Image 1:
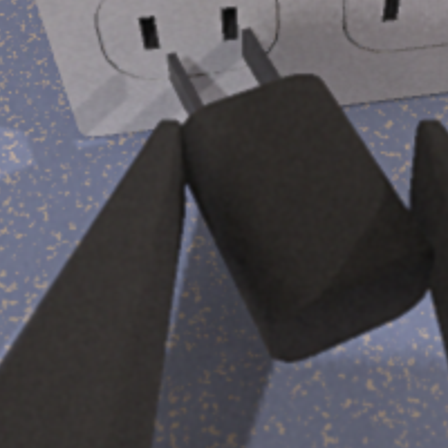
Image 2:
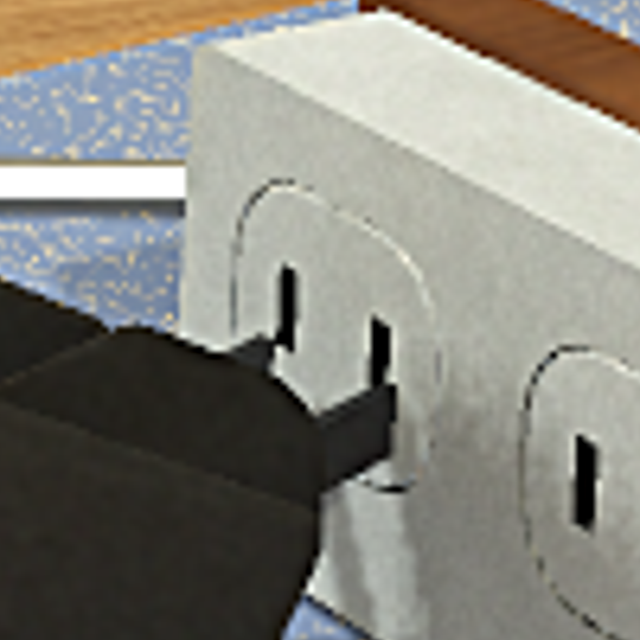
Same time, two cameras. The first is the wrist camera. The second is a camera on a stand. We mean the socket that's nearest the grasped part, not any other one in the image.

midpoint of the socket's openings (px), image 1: [189, 28]
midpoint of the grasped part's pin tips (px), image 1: [208, 52]
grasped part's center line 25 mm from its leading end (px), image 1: [275, 168]
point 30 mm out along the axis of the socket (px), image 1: [210, 184]
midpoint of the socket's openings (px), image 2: [332, 335]
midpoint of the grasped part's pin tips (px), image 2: [328, 393]
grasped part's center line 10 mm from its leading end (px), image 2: [256, 429]
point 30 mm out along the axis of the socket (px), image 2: [38, 405]
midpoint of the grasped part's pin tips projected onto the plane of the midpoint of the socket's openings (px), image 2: [348, 388]
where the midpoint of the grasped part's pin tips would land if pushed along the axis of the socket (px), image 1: [207, 43]
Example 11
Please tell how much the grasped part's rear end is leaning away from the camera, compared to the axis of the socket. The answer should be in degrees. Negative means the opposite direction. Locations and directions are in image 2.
-14
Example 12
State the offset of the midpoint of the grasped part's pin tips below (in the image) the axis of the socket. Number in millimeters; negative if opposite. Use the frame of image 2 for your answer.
4.5
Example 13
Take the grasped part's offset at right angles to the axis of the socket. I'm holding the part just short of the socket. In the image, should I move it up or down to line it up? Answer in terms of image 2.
up
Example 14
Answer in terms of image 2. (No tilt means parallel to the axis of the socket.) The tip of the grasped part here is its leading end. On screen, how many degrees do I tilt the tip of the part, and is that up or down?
8°, down
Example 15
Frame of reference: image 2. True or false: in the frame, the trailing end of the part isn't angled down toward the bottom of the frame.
False
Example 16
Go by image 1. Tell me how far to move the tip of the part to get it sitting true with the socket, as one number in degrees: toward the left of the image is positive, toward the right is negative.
-16°
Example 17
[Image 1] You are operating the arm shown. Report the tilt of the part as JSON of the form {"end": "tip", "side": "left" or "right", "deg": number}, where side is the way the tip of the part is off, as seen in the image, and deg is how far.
{"end": "tip", "side": "left", "deg": 16}
